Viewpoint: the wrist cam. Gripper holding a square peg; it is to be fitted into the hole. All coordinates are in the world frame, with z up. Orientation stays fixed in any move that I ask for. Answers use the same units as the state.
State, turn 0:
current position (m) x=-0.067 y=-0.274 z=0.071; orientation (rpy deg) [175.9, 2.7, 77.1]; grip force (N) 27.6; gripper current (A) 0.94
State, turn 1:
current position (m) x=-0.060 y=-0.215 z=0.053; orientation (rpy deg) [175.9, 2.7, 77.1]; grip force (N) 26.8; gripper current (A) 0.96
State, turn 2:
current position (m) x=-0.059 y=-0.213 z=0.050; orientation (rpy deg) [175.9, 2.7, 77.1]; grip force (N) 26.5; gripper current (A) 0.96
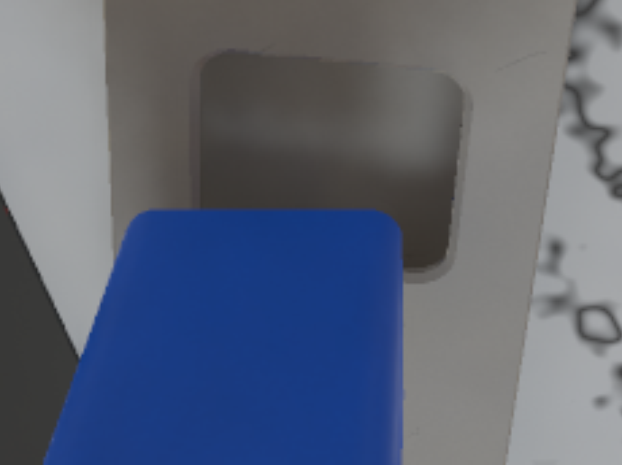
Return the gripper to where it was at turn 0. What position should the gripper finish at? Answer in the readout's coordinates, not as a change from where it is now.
x=-0.067 y=-0.274 z=0.071
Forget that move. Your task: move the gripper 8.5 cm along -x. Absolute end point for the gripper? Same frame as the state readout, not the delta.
x=-0.144 y=-0.213 z=0.050
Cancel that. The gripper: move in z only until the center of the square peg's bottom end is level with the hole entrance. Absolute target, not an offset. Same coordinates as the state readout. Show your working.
Now at x=-0.059 y=-0.213 z=0.050
Move by x=0.000 y=0.000 z=-0.012
x: -0.059 + 0.000 = -0.059
y: -0.213 + 0.000 = -0.213
z: 0.050 - 0.012 = 0.038
Answer: x=-0.059 y=-0.213 z=0.038
